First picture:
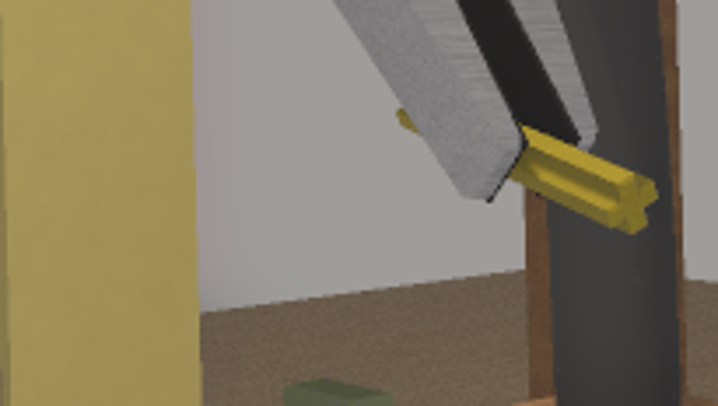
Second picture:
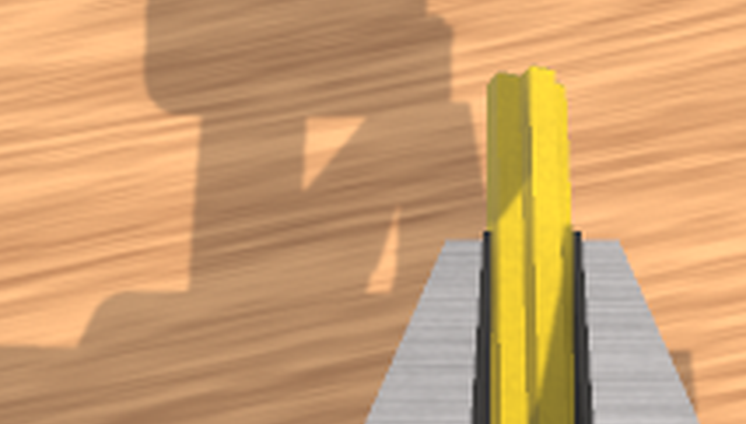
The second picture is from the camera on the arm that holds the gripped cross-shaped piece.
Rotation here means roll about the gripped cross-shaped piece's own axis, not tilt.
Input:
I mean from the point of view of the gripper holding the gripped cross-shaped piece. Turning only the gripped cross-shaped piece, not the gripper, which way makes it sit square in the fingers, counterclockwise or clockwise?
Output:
counterclockwise
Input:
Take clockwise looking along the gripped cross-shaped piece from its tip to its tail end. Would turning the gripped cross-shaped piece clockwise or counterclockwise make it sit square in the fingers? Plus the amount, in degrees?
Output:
clockwise, 25°
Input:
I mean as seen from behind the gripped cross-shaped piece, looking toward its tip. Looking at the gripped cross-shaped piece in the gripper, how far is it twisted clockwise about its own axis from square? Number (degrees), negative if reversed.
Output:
25
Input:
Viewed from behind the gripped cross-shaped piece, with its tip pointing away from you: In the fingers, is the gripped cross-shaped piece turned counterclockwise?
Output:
no
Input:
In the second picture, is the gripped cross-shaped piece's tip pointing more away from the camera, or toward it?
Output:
away
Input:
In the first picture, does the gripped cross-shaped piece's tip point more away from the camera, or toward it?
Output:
toward
